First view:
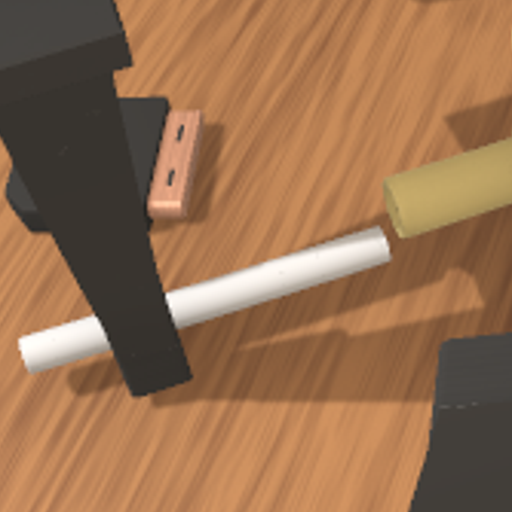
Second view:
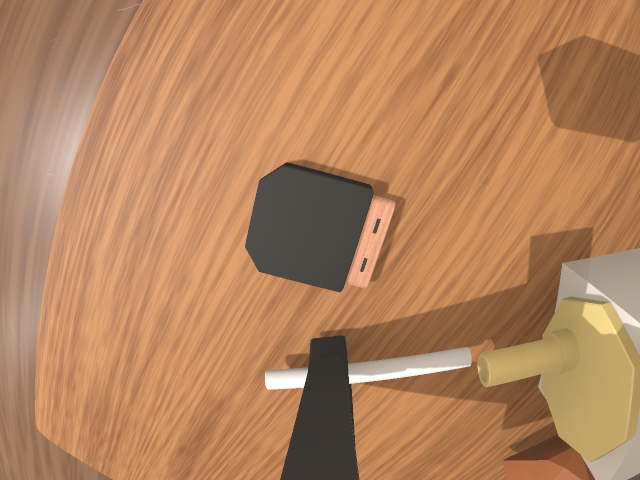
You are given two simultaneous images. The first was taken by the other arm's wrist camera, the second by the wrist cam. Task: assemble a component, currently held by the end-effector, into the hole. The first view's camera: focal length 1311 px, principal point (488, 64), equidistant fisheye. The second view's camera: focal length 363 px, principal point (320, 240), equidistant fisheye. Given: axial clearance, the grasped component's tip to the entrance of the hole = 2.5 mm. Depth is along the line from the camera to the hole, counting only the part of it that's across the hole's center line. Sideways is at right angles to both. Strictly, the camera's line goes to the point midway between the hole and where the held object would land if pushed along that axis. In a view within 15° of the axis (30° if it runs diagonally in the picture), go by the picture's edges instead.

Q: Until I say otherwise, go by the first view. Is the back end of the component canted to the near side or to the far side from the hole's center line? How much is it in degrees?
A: 0°

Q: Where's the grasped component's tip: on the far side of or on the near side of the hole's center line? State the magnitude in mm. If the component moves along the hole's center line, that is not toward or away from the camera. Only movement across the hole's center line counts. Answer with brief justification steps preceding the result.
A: The first view: tip at (384, 243), hole at (392, 209)
The second view: tip at (468, 356), hole at (483, 370)
Let g be the gap along the axis, d the offset away from the first view's camera, and s the offset downward in the first view
s ≈ 5.7 mm
In the first view it looks 3.6 mm out along the axis: 0.98 g + 0.17 d = 3.6
In the second view it looks -5.9 mm across the axis (down is positive): -0.99 d + 0.13 s = -5.9
Solving: g = 2.5 mm, d = 6.7 mm
Final answer: 6.7 mm to the far side

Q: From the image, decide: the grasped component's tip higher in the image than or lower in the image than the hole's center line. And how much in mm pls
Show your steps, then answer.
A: Tip at (384, 243), hole at (392, 209)
Gap along the axis ≈ 2.5 mm
Pushed straight in, it lands at (396, 239)
Its miss has a component of 30.1 px toward the bottom of the picture
Scale that way ≈ 5.27 px/mm
Offset = 30.1 / 5.27 = 5.7 mm
Final answer: 5.7 mm lower
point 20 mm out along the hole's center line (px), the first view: (290, 241)
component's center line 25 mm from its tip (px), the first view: (259, 283)
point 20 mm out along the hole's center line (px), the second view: (426, 380)
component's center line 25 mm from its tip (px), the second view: (399, 367)
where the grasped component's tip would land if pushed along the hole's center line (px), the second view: (474, 355)

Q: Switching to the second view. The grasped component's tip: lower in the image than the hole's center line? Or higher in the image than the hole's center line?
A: higher

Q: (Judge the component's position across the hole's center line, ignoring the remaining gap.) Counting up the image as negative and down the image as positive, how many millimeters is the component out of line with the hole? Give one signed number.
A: -5.8 mm
